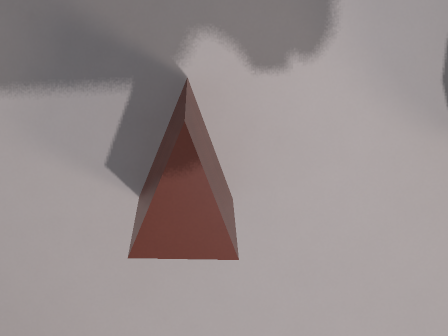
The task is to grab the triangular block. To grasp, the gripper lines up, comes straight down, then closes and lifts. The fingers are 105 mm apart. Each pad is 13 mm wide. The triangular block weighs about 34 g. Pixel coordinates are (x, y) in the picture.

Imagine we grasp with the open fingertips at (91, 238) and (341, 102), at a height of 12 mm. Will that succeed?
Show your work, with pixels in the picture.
Way in: clear.
The fingers overlap it by 31 mm from their tips.
Width at the pads: 35 mm
Once gripped, the pads press on it about 5° from head-on.
Weight: about 34 g
Center of mass: (185, 186), 9 mm horizontally from the middle of where it's gripped
The pads can hold that.
Answer: Yes.
